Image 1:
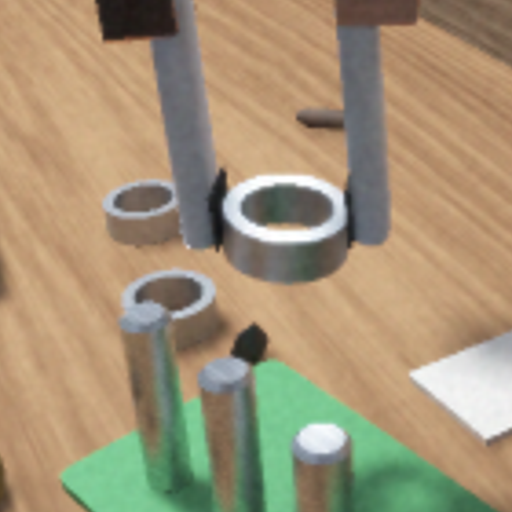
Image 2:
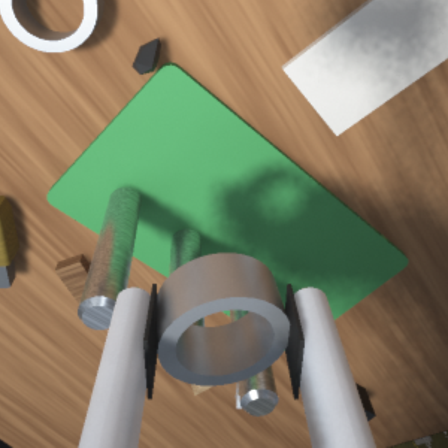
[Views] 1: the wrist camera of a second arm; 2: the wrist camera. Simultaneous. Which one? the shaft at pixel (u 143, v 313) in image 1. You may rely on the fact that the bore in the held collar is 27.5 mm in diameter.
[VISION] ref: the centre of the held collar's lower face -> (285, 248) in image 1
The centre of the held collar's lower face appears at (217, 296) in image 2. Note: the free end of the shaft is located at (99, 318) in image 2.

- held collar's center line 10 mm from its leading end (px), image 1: (287, 220)
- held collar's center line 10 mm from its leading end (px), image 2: (222, 327)
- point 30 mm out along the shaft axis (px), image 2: (77, 415)
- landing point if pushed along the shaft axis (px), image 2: (214, 269)
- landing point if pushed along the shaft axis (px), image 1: (287, 279)
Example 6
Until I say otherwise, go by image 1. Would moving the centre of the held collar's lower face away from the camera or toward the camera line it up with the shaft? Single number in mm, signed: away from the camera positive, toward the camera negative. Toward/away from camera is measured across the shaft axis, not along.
-9.9
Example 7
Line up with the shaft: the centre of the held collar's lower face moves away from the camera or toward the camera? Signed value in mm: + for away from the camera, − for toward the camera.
-9.9
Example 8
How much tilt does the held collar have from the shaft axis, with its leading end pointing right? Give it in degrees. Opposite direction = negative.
-4.2
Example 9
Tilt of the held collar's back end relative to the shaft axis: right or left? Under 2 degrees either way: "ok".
right
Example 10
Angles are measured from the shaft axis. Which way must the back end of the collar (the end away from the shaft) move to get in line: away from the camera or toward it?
Away from the camera
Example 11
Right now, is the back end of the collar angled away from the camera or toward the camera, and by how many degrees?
Toward the camera, 4.2 degrees
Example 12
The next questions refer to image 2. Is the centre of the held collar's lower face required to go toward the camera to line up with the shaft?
no
